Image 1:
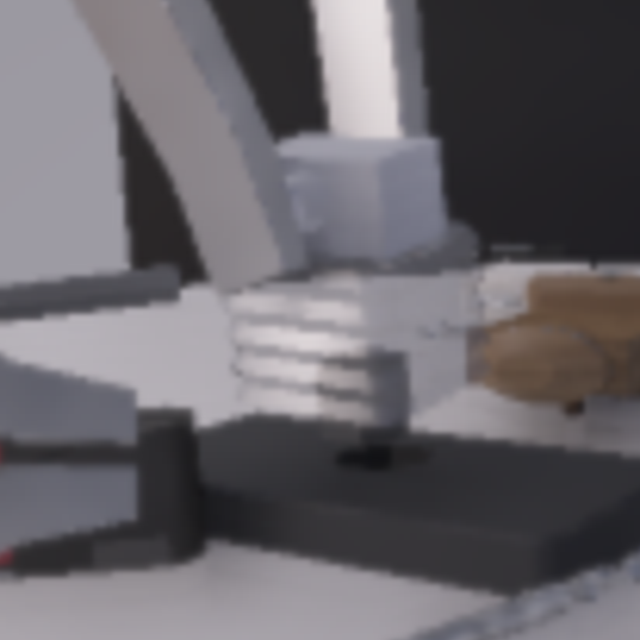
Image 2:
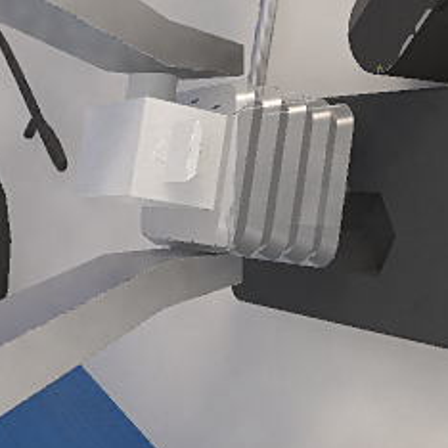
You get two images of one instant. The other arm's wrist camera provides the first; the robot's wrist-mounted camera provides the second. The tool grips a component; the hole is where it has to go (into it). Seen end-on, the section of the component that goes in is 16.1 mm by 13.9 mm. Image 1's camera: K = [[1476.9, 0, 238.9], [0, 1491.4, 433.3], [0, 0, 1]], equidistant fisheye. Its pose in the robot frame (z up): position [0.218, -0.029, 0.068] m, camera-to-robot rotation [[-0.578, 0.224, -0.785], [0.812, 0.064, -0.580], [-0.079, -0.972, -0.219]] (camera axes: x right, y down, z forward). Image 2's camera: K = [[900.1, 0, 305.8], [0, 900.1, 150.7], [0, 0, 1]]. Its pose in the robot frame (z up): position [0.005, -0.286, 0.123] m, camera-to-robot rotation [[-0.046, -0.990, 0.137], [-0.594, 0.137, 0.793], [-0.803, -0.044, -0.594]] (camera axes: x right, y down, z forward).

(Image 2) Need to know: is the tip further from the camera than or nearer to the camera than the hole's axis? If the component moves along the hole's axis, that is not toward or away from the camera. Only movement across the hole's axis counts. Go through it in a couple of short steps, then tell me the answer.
Image 2: tip at (326, 191), hole at (363, 233)
Image 1: tip at (368, 428), hole at (383, 456)
Let g be the gap along the axis, d the offset away from image 2's camera, and s the offset downward in image 2
s ≈ -8.1 mm
In image 2 it looks 7.1 mm out along the axis: 0.76 g + 0.65 d + 0.02 s = 7.1
In image 1 it looks 4.6 mm out along the axis: 0.97 g - 0.14 d + 0.2 s = 4.6
Solving: g = 6.9 mm, d = 3.1 mm
Answer: Further

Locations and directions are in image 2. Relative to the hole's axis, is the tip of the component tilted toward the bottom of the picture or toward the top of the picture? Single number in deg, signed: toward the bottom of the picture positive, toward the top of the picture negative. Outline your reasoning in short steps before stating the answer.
Tip at (326, 191)
30 mm back along its center line: (188, 164)
If it were straight, that would be at (190, 188)
The difference has a component of 24.1 px toward the top of the picture
At about 5.7 px/mm, that's 24.1 / 5.7 = 4.2 mm
Its back end leans asin(4.2 / 30) = 8° that way, so its tip points toward the bottom of the picture
Answer: +8

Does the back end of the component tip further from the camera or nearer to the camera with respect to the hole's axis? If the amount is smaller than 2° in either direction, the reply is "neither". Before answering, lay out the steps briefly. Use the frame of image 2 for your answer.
If it were straight, the component would be seen about 52° from end-on
It's seen about 56° from end-on
Its back end leans 56 - 52 = 4° further from the camera, so its tip points nearer to the camera
Answer: Further
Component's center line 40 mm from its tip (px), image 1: (340, 181)
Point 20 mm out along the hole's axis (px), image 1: (376, 337)
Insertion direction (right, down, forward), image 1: [0.08, 0.97, 0.22]
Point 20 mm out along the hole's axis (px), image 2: (279, 234)
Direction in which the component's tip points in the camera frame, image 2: [0.82, 0.18, 0.54]
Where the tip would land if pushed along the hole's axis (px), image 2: (353, 191)
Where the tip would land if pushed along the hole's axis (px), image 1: (370, 470)

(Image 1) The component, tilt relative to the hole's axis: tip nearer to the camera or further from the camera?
Further

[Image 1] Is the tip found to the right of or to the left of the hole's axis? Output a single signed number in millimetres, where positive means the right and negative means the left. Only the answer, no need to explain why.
-2.3

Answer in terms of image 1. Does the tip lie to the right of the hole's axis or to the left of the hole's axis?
Left
